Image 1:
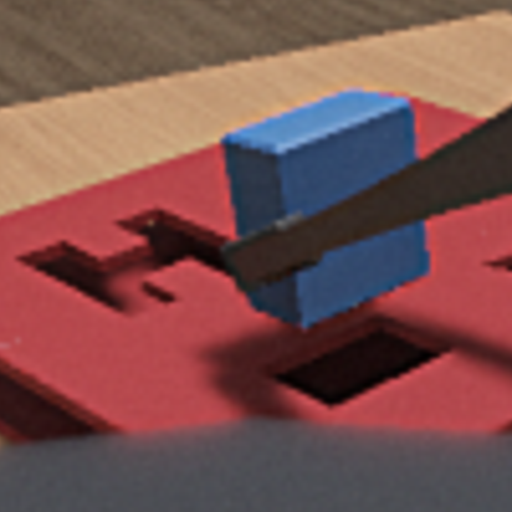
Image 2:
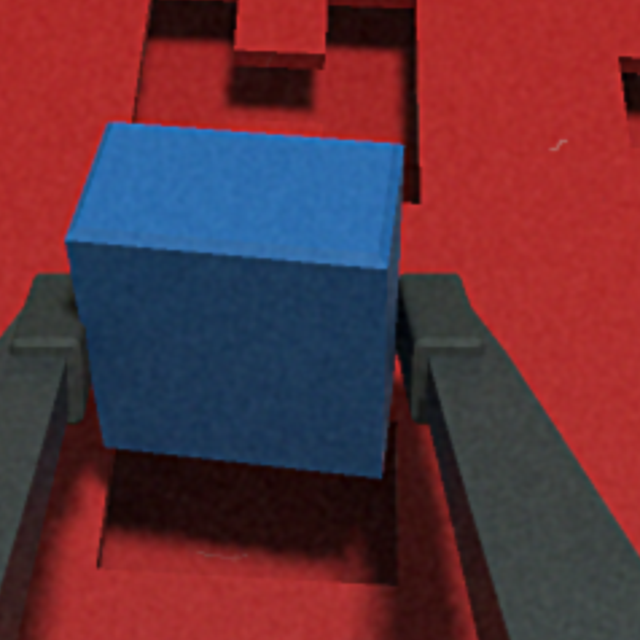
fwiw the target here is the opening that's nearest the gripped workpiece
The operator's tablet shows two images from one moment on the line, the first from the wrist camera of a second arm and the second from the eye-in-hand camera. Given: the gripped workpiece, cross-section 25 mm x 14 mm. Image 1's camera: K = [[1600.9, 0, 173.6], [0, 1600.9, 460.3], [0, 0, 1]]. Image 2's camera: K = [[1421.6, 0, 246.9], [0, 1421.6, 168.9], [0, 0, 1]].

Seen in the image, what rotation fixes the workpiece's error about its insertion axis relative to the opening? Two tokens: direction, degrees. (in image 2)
anticlockwise 6
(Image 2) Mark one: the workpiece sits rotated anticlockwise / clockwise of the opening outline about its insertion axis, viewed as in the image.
clockwise
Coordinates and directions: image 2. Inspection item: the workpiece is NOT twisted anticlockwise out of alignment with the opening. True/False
True
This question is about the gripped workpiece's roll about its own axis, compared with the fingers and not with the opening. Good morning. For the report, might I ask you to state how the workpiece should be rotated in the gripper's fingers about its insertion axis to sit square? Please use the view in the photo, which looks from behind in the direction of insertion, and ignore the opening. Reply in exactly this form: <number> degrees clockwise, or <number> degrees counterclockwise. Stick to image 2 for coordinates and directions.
10 degrees counterclockwise
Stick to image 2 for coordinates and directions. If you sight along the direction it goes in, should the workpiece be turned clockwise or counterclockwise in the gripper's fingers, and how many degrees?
Counterclockwise, 10 degrees
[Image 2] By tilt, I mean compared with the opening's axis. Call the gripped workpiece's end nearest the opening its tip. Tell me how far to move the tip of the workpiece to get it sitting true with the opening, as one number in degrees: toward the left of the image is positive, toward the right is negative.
3°
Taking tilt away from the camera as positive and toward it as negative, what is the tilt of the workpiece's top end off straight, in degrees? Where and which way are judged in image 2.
+8°
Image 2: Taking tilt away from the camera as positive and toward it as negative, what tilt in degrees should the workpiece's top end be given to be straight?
-8°
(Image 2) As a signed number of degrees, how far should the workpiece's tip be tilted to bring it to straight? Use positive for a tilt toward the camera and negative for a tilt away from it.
-8°
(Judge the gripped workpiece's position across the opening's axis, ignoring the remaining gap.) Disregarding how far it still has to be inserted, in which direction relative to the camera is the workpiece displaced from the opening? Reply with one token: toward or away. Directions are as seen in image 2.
away
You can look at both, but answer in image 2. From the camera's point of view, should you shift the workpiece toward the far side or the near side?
The near side
